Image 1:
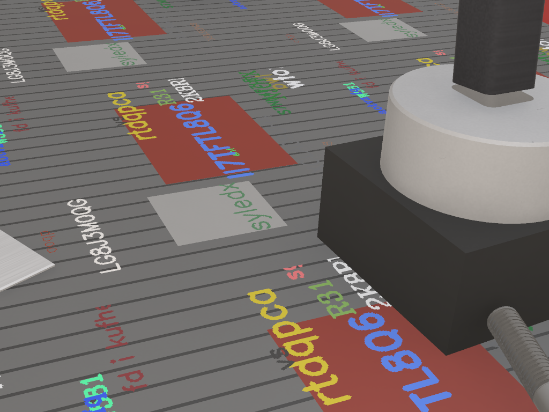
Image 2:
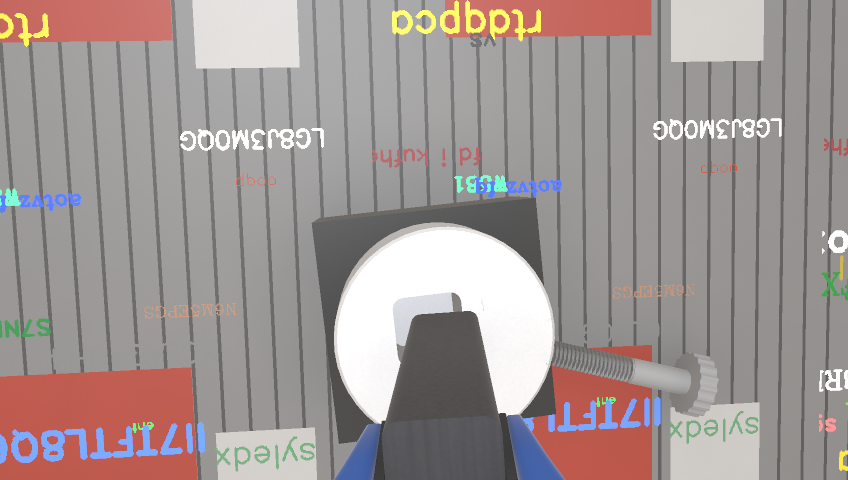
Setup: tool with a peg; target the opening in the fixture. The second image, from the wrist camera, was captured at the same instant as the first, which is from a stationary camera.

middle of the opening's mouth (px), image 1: (492,92)
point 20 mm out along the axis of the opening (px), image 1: (503,32)
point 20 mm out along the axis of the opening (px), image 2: (436,344)
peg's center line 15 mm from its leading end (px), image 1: (497,36)
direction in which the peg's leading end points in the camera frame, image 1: [0.01, 0.92, 0.40]
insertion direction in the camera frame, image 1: [-0.05, 0.87, 0.49]
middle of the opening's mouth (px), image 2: (429,329)
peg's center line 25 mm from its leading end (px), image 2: (446,369)
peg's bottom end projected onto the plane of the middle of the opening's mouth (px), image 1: (490,98)
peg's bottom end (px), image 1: (492,84)
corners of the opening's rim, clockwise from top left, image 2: (391,299), (460,290), (467,358), (399,367)
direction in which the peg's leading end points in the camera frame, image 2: [0.04, -0.09, 1.00]
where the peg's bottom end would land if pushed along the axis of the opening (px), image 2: (444,341)
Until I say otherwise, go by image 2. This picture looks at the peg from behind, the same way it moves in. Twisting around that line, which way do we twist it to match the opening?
Counterclockwise.
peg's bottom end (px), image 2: (446,345)
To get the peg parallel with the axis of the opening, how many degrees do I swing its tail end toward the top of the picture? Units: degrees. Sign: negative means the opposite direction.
1
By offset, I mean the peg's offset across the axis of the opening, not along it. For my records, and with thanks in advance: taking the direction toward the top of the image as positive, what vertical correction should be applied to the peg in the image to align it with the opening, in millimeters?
+4 mm
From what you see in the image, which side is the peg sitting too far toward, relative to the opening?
The right
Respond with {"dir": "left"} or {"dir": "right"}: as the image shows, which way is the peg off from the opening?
{"dir": "right"}
